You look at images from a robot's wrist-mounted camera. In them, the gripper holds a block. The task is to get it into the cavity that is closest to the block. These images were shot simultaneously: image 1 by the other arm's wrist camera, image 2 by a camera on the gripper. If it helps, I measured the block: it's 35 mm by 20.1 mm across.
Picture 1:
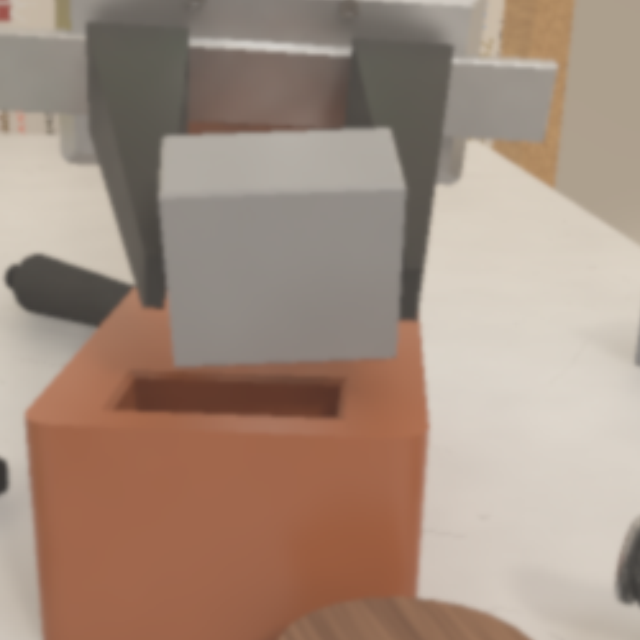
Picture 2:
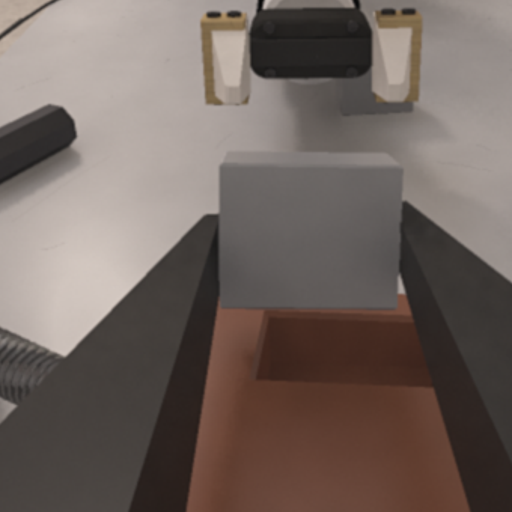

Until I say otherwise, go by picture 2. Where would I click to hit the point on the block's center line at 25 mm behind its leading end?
(308, 176)
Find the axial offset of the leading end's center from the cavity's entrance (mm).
11.3 mm
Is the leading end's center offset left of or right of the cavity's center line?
left
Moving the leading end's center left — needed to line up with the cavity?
no
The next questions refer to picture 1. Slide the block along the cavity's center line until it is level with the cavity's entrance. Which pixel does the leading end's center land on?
(281, 398)
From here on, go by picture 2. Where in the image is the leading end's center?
(306, 295)
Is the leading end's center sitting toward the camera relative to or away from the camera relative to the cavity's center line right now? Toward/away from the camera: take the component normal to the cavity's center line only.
away
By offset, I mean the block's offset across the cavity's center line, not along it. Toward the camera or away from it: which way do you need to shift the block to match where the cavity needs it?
Toward
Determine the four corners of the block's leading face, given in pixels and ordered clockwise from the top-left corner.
(227, 282), (381, 283), (393, 310), (222, 308)
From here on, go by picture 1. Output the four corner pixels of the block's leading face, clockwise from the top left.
(179, 305), (380, 297), (392, 358), (178, 367)
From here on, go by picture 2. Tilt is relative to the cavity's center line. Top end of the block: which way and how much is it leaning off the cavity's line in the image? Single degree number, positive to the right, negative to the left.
2°
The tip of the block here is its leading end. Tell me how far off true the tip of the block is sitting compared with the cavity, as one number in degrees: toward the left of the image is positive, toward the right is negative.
2°
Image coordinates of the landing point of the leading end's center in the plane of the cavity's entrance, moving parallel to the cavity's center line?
(307, 339)
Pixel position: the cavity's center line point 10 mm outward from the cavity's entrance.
(348, 307)
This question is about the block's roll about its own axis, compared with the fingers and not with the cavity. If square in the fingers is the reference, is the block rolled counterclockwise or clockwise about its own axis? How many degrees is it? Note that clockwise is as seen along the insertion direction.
counterclockwise, 1 degree
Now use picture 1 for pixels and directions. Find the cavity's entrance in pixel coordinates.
(230, 393)
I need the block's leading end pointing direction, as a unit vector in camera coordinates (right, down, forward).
[0.02, 0.72, 0.70]
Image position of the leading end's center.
(282, 331)
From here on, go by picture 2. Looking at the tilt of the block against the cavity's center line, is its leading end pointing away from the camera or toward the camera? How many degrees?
toward, 18 degrees
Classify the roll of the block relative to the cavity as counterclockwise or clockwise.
counterclockwise
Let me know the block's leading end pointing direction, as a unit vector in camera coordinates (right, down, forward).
[-0.02, 0.97, 0.22]
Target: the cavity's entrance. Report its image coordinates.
(348, 346)
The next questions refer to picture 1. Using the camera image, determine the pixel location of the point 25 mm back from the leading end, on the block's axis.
(279, 184)
